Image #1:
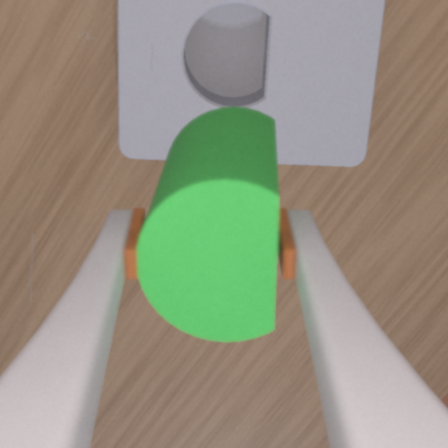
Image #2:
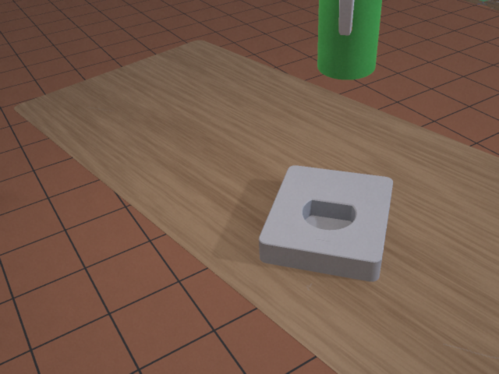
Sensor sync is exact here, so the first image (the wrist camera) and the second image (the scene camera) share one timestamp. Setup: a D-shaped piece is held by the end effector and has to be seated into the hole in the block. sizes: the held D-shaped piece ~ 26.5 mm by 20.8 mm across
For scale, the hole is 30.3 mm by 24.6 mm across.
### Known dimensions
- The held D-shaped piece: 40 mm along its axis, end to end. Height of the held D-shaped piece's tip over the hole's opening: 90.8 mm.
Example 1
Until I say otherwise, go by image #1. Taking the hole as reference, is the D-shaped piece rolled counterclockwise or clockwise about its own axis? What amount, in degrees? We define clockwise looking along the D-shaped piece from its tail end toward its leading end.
counterclockwise, 2 degrees
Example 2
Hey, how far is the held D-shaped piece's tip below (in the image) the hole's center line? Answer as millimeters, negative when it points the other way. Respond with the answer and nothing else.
4.9
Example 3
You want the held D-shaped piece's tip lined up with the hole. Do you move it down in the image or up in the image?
up
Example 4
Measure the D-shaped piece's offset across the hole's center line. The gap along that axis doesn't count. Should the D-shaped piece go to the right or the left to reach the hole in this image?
The right
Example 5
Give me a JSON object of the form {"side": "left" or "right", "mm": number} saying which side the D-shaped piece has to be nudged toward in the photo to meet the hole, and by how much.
{"side": "right", "mm": 3.2}
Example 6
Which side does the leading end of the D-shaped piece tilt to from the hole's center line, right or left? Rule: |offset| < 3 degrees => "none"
right
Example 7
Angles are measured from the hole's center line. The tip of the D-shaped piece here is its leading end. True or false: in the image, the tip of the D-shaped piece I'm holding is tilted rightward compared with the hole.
True
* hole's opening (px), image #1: (235, 56)
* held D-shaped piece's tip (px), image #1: (233, 174)
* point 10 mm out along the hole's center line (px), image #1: (236, 63)
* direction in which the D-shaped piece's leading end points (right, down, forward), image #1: [0.06, -0.41, 0.91]
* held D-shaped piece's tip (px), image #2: (346, 65)
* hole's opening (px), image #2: (328, 211)
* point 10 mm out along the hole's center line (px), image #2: (329, 198)
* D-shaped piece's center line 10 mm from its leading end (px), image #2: (347, 45)
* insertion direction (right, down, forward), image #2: [0.05, 0.80, 0.59]
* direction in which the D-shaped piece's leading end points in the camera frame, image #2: [0.06, 0.76, 0.64]
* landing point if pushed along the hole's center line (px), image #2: (336, 216)
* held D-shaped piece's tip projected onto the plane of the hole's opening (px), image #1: (224, 73)
